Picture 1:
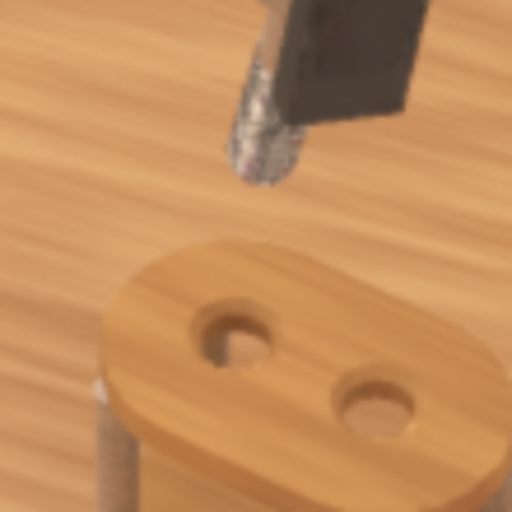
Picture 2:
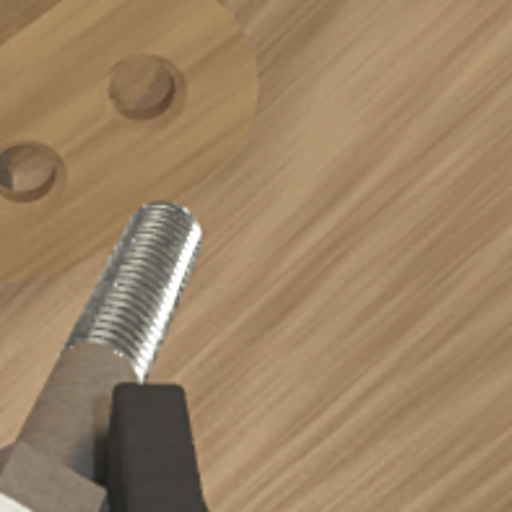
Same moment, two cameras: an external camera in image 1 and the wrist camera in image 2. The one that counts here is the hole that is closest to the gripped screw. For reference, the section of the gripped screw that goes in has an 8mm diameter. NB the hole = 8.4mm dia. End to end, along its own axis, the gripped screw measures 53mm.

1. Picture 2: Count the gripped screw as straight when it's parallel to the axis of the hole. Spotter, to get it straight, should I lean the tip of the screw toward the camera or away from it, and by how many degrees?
Toward the camera, 7°
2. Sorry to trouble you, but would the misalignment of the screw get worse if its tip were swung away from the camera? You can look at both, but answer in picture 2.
Yes
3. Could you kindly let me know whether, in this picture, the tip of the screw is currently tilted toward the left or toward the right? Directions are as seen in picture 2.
The tip is tilted toward the right.
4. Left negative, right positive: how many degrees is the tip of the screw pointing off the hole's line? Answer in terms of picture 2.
20°
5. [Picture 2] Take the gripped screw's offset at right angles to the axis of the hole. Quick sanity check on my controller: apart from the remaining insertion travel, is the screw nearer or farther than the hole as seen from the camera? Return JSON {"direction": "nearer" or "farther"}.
{"direction": "farther"}
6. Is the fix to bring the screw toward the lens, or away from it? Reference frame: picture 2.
Toward the lens, 2 mm.
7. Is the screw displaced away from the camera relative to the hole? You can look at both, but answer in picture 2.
Yes
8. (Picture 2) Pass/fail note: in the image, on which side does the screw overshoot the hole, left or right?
Left
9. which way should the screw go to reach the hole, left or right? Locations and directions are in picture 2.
right
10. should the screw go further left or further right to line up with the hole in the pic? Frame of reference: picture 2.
further right
